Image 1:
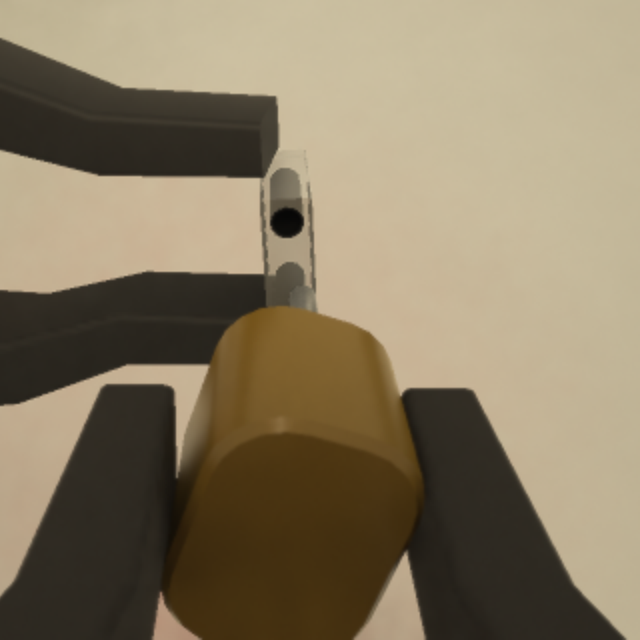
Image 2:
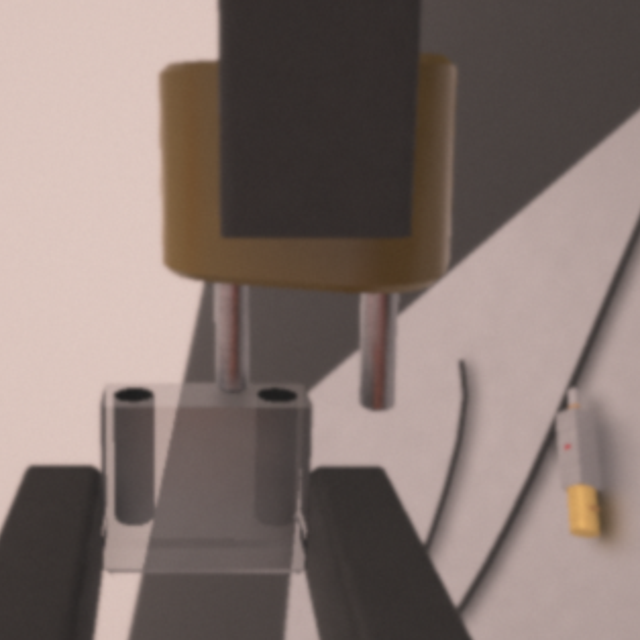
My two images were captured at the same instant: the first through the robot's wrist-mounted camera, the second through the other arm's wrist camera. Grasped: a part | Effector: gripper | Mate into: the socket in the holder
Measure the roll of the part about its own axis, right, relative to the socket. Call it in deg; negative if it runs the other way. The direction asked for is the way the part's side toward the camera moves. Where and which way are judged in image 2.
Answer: -22.2
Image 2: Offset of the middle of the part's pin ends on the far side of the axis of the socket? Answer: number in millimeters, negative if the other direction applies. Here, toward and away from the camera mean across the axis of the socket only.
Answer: -0.4
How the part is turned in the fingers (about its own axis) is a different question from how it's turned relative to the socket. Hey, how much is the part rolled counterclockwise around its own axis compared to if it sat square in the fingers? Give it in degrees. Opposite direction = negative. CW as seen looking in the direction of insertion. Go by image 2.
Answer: -17.8
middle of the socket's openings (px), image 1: (289, 275)
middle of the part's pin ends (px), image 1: (283, 343)
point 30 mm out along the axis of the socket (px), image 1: (295, 394)
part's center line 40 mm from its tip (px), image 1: (289, 535)
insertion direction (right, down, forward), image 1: [-0.01, -0.34, 0.94]
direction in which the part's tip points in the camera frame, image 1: [-0.01, -0.32, 0.95]
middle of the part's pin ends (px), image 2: (301, 397)
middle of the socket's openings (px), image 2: (205, 394)
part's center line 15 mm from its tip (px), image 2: (303, 284)
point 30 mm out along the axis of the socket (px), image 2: (207, 168)
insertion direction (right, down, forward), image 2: [0.00, 0.99, 0.16]
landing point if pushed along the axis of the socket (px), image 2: (301, 400)
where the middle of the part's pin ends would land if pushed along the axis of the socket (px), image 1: (283, 341)
